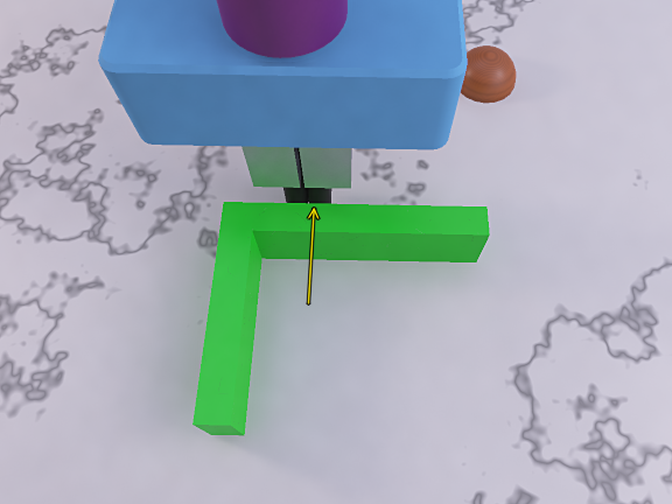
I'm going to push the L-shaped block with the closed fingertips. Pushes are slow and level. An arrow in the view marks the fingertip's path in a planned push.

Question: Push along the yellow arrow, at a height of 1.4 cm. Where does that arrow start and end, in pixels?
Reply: From (308, 303) to (314, 208)

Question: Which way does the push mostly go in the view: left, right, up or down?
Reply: up

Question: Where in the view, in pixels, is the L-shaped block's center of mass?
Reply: (306, 271)

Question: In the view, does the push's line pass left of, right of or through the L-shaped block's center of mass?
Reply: Through it

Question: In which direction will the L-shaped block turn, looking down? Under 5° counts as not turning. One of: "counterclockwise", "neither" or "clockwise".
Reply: neither
